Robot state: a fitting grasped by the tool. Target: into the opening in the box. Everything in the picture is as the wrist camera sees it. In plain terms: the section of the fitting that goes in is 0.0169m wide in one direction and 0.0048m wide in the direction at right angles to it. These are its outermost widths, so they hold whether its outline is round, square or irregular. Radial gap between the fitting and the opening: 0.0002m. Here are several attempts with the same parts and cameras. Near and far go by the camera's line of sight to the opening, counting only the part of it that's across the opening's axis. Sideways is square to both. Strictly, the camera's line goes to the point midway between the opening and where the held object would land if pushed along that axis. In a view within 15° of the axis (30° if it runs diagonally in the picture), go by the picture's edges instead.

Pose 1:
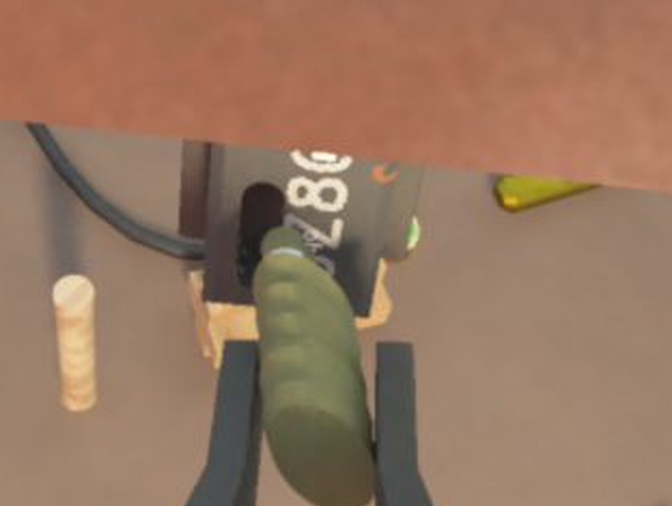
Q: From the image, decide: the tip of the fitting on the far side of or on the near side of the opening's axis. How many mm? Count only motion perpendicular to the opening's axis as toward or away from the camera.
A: 0.7 mm to the far side
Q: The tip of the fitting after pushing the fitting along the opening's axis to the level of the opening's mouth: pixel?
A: (304, 246)
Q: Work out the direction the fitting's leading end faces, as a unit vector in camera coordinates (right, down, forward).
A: [-0.11, -0.60, 0.79]

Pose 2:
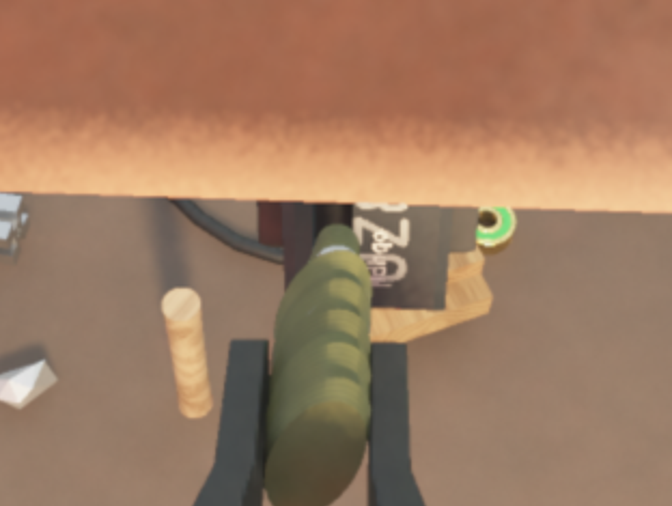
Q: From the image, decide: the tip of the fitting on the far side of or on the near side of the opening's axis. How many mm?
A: 4.9 mm to the near side
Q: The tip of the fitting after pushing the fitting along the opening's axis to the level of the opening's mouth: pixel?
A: (328, 211)
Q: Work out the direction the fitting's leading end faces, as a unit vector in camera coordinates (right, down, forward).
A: [0.02, -0.60, 0.80]

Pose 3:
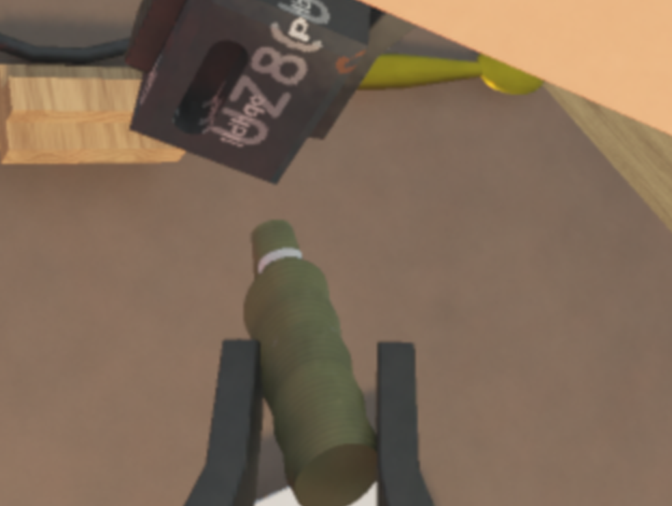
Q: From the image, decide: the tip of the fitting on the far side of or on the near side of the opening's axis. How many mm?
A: 2.8 mm to the far side
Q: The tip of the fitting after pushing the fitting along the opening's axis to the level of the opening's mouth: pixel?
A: (287, 117)
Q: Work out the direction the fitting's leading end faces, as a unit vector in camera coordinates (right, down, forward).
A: [-0.28, -0.78, 0.56]

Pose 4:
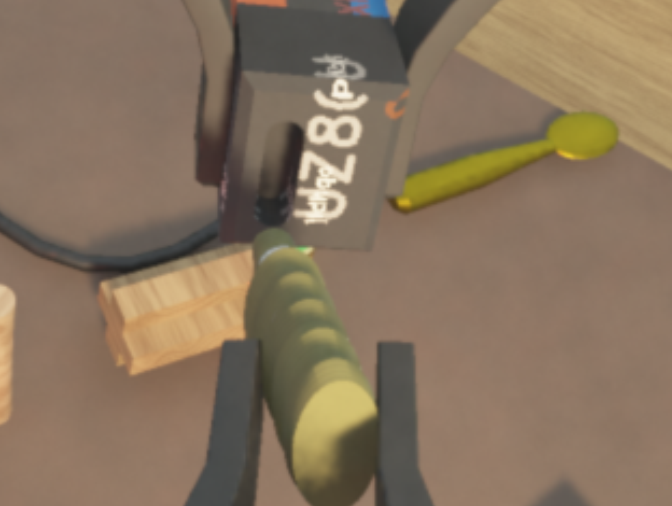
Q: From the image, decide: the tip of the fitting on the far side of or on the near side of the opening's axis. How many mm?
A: 0.3 mm to the far side
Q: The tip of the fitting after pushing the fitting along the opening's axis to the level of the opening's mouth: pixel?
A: (263, 178)
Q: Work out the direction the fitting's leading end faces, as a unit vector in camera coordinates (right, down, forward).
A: [-0.28, -0.52, 0.81]

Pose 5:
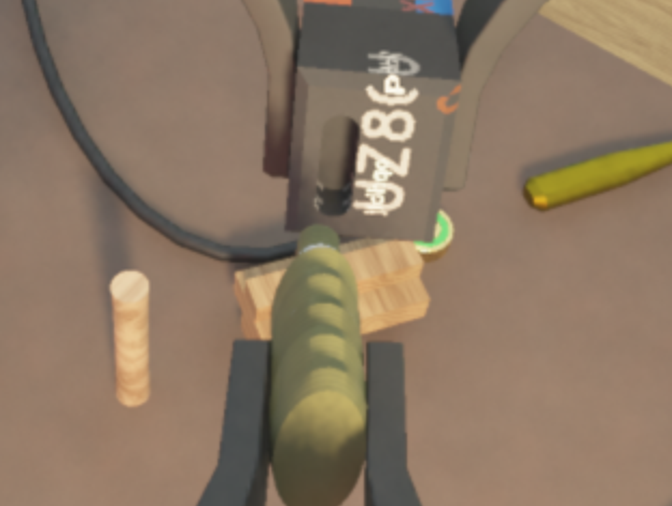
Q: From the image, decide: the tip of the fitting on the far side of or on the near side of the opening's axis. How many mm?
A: 2.6 mm to the near side
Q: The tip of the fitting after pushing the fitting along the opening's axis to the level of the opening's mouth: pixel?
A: (320, 151)
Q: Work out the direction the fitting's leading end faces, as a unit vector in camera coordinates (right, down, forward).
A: [-0.04, -0.56, 0.82]

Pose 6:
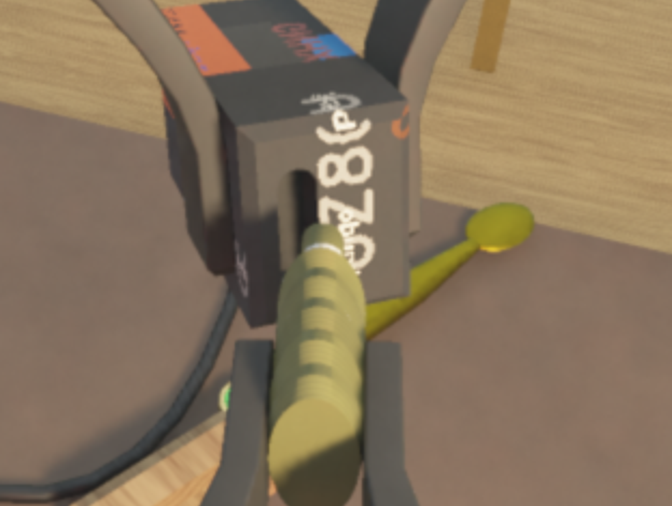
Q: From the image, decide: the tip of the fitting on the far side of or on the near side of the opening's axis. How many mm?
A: 2.0 mm to the far side
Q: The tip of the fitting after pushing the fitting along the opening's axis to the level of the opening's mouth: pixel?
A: (304, 246)
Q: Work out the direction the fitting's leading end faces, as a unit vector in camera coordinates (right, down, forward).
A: [0.02, -0.60, 0.80]

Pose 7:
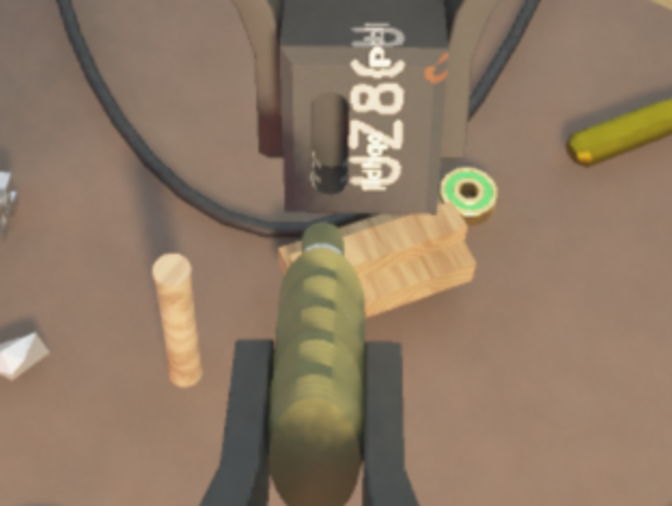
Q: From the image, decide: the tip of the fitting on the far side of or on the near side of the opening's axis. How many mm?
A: 0.0 mm
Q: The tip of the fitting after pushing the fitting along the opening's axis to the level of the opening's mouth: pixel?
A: (330, 144)
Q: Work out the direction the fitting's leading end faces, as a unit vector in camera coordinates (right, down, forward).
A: [0.02, -0.60, 0.80]

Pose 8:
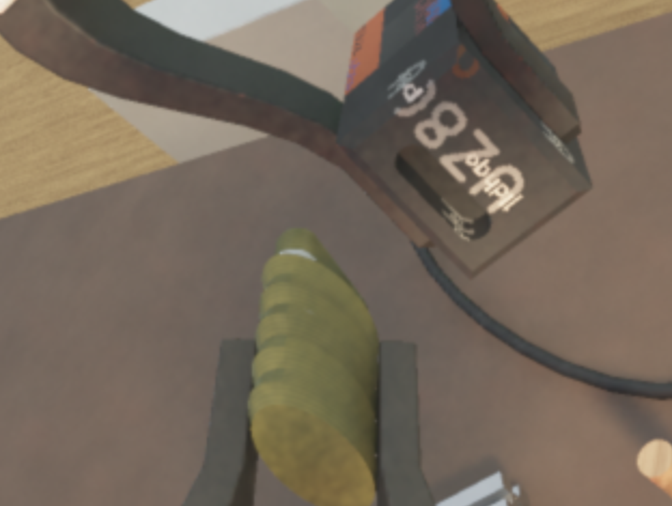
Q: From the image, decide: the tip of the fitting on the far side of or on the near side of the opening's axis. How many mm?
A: 0.7 mm to the far side
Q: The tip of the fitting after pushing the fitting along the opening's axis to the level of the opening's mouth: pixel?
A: (336, 191)
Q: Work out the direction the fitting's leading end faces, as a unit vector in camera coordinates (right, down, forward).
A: [0.02, -0.60, 0.80]
